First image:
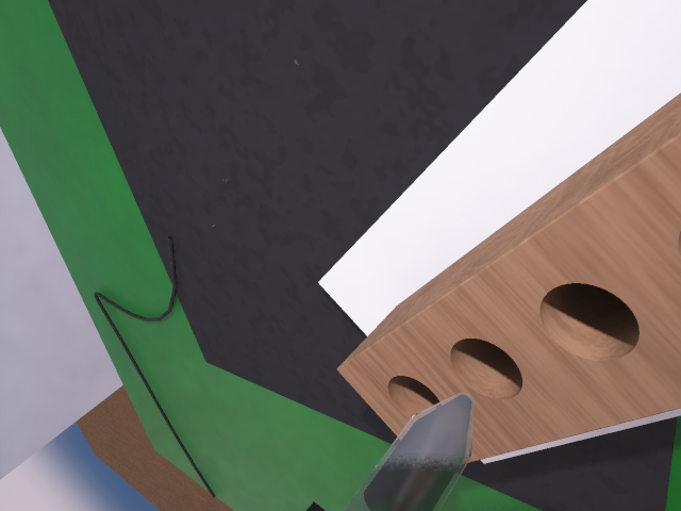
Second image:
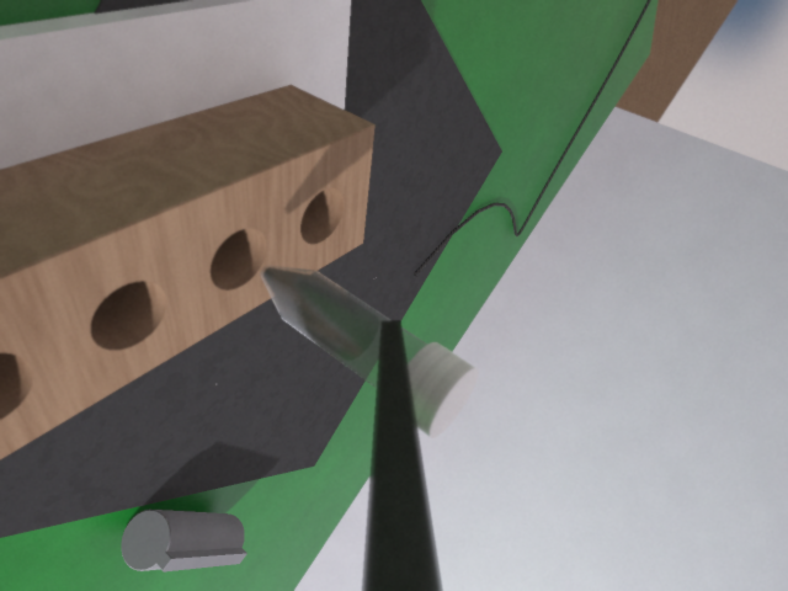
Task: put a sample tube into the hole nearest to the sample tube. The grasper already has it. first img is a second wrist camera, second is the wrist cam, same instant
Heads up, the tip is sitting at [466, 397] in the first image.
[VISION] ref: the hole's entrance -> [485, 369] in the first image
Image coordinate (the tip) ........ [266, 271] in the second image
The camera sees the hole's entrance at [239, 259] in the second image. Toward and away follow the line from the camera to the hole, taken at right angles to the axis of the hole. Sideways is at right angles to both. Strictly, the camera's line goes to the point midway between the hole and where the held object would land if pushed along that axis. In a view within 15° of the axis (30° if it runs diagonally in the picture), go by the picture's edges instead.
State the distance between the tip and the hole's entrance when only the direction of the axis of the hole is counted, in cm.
0.94 cm
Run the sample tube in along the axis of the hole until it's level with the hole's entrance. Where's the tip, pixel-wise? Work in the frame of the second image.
[243, 255]
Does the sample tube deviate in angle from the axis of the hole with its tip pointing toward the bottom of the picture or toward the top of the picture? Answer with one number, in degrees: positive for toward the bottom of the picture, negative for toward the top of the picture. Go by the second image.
0
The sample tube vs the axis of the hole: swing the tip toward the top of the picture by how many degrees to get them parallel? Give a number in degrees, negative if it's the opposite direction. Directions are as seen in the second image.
0
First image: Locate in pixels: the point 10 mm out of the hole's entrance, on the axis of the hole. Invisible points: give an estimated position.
[467, 395]
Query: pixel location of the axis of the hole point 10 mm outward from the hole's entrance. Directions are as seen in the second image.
[263, 276]
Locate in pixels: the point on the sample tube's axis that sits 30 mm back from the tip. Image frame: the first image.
[403, 492]
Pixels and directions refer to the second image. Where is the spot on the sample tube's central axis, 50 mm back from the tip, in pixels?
[407, 370]
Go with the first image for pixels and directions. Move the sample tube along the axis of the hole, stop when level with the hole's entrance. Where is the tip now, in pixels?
[483, 373]
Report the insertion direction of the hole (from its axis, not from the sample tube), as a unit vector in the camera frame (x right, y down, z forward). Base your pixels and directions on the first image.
[0.60, -0.50, 0.63]
